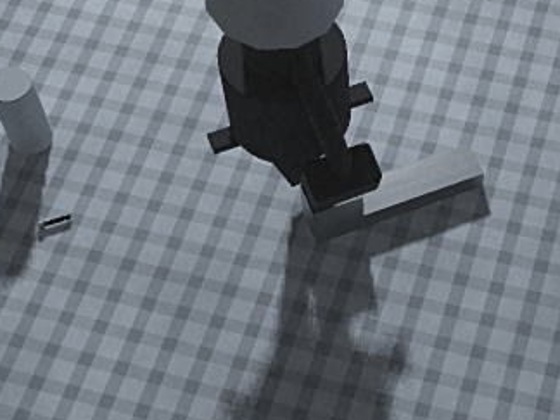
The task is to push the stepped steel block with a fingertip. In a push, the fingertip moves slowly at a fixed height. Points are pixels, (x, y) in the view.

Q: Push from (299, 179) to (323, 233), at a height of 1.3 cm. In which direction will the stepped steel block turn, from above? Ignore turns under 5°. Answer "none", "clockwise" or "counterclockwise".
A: counterclockwise
